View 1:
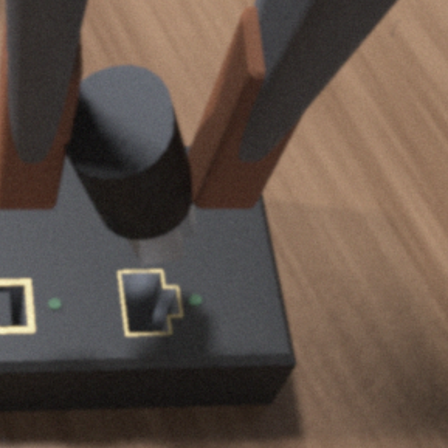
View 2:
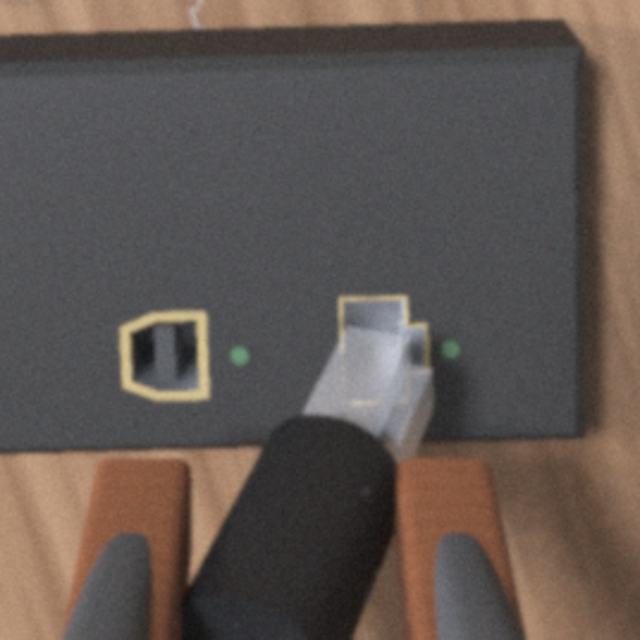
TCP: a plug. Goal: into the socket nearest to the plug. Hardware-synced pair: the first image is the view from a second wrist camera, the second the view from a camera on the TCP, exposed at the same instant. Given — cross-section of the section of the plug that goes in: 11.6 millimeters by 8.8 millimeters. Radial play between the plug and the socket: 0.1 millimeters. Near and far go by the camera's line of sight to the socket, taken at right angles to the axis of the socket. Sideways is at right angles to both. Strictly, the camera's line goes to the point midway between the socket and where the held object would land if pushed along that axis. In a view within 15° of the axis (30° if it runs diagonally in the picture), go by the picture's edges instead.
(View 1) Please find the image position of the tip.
(159,227)
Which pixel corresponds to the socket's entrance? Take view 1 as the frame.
(144,302)
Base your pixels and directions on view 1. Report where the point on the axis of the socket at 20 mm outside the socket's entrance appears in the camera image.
(168,231)
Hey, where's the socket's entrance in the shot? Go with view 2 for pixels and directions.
(374,350)
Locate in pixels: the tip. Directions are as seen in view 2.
(380,377)
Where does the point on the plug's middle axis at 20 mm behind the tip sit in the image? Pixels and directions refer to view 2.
(318,512)
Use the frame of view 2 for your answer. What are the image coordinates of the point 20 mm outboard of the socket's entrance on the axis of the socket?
(384,431)
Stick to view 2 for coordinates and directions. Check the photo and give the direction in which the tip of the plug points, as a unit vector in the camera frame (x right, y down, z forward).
[0.33, -0.38, 0.87]
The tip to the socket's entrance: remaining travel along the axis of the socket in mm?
15.7 mm
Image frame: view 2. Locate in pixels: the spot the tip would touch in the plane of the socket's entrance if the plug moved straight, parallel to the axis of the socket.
(373,317)
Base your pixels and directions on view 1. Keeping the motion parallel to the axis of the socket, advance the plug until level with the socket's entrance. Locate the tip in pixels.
(141,282)
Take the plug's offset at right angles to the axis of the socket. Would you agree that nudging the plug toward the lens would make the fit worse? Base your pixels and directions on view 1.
No
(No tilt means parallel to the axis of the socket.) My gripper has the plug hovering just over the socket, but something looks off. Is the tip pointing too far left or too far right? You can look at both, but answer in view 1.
Too far right.
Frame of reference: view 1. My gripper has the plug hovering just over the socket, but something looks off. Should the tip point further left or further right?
Further left.
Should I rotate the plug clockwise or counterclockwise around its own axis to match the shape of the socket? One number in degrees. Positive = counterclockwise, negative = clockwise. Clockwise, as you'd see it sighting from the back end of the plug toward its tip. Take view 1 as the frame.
+2
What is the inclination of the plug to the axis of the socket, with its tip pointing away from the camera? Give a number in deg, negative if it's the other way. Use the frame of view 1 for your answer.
+21
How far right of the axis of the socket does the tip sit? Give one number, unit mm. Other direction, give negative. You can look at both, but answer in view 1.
-1.4
